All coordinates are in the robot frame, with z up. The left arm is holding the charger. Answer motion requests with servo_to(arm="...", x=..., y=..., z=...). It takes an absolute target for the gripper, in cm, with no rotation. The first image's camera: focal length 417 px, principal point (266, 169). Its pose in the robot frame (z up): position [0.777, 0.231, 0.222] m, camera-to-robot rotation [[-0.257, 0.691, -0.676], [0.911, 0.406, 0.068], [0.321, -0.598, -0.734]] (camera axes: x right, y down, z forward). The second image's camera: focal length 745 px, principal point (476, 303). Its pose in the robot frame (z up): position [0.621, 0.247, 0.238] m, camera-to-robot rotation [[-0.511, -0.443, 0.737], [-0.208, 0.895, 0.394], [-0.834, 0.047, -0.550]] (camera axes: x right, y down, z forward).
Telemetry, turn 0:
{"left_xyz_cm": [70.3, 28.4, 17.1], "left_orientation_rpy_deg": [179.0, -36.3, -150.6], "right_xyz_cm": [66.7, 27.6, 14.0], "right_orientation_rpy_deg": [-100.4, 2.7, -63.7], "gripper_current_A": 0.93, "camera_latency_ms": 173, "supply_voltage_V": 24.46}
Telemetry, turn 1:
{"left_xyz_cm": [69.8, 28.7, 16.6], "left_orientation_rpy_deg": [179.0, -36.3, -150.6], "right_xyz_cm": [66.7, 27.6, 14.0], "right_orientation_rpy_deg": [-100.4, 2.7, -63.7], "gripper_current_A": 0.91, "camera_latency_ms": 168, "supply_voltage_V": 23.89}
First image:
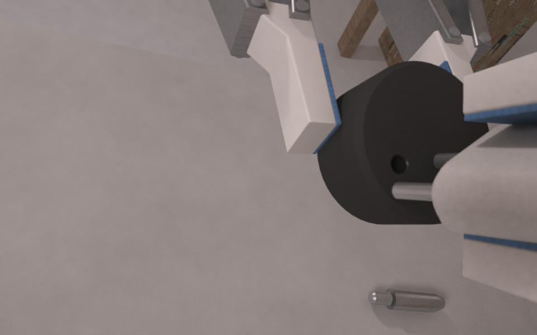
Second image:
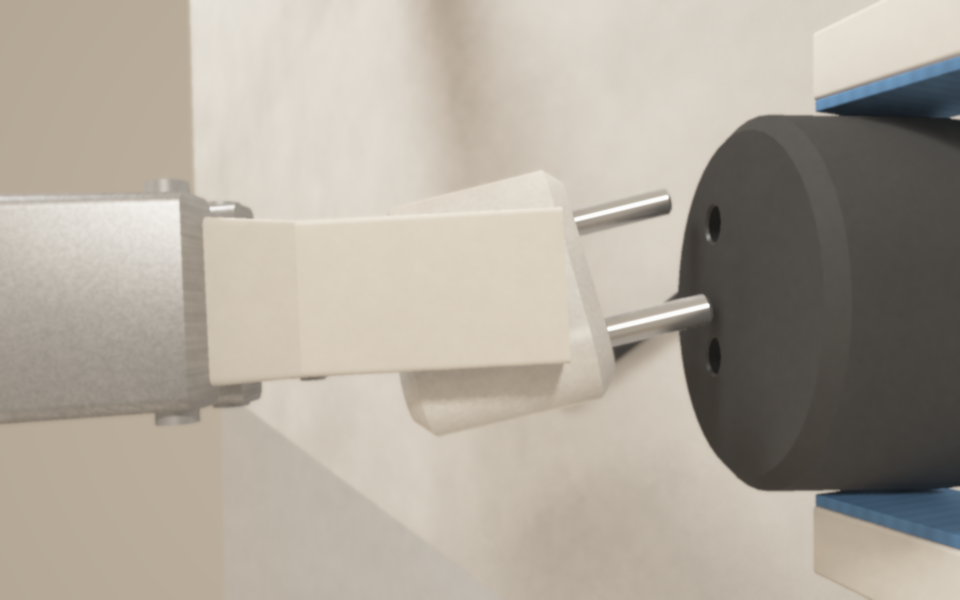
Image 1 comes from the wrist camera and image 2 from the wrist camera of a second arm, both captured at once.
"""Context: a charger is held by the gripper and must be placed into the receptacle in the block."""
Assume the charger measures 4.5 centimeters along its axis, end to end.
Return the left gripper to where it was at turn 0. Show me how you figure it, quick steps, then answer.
Now at [69.8, 28.7, 16.6]
Move by [0.5, -0.3, 0.5]
x: 69.8 + 0.5 = 70.3
y: 28.7 - 0.3 = 28.4
z: 16.6 + 0.5 = 17.1
Final answer: servo_to(arm="left", x=70.3, y=28.4, z=17.1)

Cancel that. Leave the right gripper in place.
servo_to(arm="right", x=66.7, y=27.6, z=14.0)
